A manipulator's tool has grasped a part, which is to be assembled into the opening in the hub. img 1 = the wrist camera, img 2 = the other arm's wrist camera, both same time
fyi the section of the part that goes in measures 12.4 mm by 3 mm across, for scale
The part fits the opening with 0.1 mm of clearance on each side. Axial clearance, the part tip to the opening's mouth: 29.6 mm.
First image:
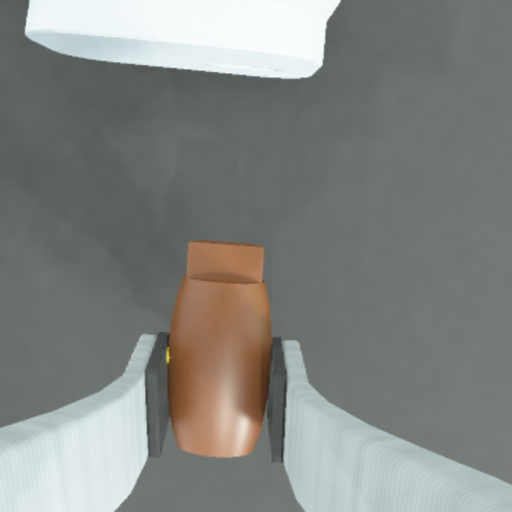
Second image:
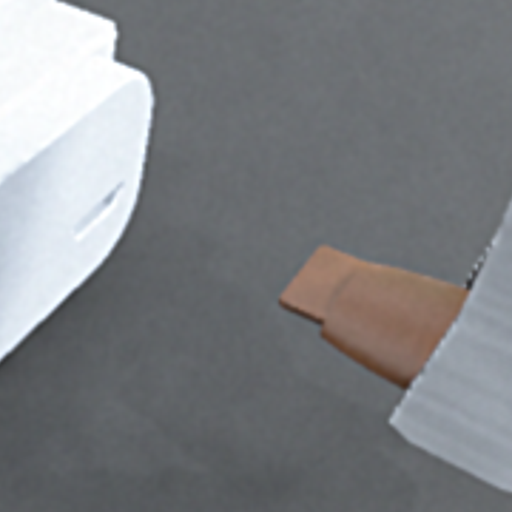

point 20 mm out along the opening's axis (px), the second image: [222, 273]

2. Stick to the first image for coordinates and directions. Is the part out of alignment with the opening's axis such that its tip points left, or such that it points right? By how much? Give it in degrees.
1.2° left
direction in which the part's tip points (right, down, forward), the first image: [0.07, -0.99, 0.07]
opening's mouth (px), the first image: [246, 67]
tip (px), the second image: [297, 278]
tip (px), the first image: [226, 243]
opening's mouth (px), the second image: [97, 213]
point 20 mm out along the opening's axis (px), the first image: [234, 183]

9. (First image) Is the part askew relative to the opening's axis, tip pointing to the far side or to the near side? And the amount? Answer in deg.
1.2° to the far side

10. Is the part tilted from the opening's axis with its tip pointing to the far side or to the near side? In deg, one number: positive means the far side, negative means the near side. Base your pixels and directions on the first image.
1.2
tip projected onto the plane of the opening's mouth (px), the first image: [244, 63]
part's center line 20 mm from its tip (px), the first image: [219, 358]
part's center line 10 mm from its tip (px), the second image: [376, 312]

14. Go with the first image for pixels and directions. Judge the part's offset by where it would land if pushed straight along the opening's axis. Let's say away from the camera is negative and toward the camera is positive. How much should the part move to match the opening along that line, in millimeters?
-5.1 mm
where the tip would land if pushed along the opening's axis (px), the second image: [99, 186]

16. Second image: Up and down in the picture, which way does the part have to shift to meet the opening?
Down

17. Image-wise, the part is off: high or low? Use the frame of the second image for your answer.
High
